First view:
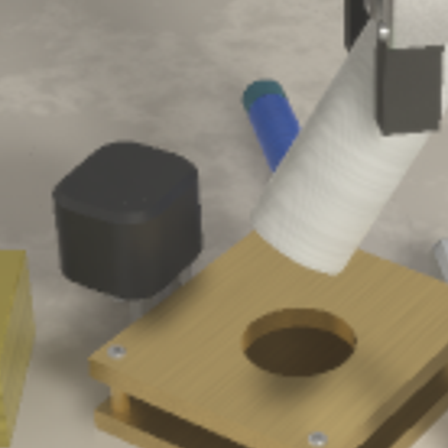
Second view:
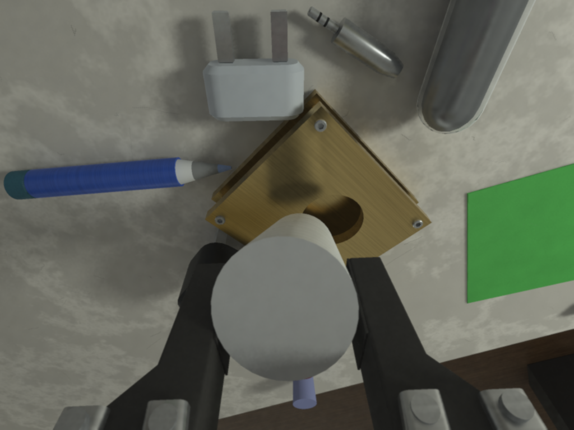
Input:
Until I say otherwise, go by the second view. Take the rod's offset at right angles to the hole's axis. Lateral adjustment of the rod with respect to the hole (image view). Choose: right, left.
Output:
Right

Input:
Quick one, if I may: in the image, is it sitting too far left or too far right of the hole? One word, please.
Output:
left

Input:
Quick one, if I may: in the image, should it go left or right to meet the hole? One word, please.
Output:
right

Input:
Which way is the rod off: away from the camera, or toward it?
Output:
toward

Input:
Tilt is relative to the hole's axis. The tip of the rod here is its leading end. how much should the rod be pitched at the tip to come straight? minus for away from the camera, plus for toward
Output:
+34°

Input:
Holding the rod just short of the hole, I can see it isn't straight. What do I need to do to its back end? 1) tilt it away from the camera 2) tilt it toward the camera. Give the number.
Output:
1
